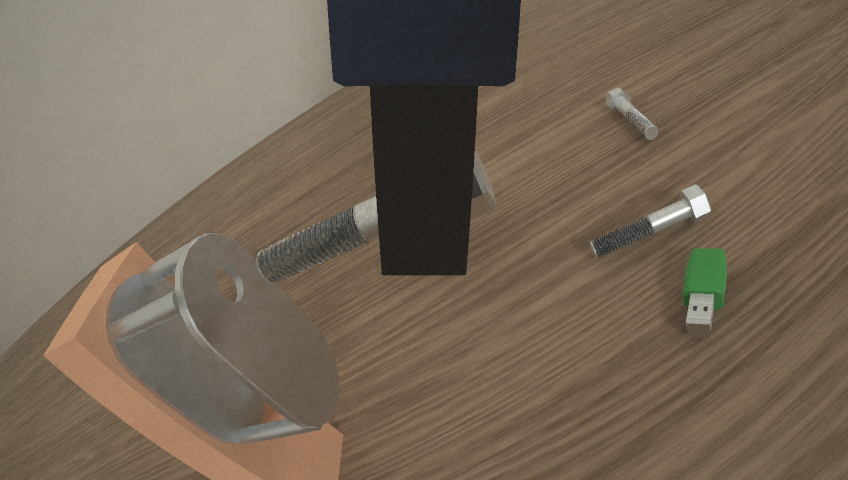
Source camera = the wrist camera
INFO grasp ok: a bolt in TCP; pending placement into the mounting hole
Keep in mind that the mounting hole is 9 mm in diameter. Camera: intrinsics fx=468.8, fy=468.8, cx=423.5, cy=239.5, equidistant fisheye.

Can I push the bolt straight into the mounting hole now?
Yes. It's lined up and straight, so push it straight in.
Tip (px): [267, 266]
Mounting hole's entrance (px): [230, 283]
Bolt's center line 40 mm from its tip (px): [434, 192]
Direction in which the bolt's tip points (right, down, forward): [-0.89, 0.36, 0.27]
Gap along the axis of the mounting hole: 11.7 mm
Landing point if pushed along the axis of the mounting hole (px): [230, 283]
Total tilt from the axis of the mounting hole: 0°
